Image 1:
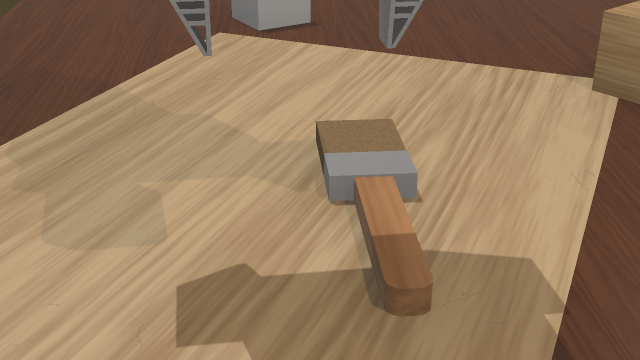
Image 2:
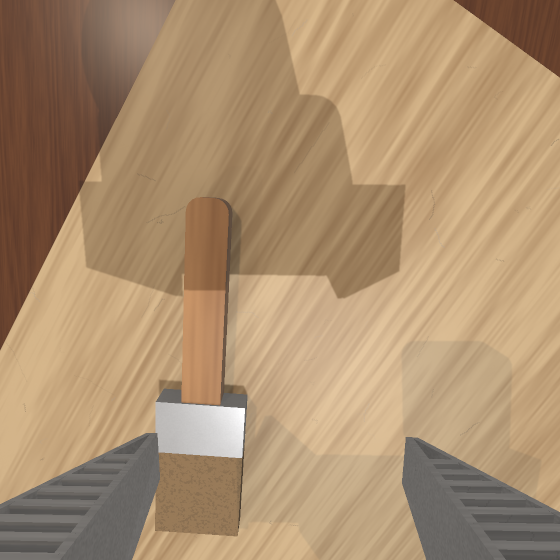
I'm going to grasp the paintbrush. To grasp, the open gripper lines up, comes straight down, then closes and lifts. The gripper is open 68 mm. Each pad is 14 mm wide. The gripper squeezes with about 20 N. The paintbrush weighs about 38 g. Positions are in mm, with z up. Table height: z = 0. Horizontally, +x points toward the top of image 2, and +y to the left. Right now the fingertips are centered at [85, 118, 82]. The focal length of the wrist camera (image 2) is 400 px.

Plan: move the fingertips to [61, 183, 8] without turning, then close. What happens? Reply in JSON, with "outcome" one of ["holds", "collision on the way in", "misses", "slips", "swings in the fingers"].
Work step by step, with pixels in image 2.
Open fingertips: [74, 401] and [217, 404]
Their height above the table: 8 mm
Way in: a finger hits the paintbrush at [216, 406].
Answer: {"outcome": "collision on the way in"}

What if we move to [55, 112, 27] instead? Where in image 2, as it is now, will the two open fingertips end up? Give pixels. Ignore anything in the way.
[217, 436] and [376, 438]

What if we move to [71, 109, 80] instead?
[195, 493] and [429, 497]

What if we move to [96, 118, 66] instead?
[172, 391] and [390, 394]
